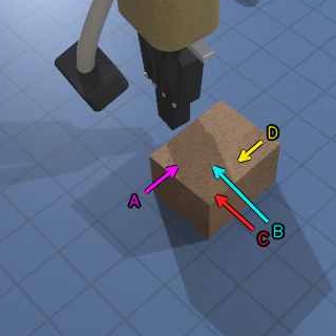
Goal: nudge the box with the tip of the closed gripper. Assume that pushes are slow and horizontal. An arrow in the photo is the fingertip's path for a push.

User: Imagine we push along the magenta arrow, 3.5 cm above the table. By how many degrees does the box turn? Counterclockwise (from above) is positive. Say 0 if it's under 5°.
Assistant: -13
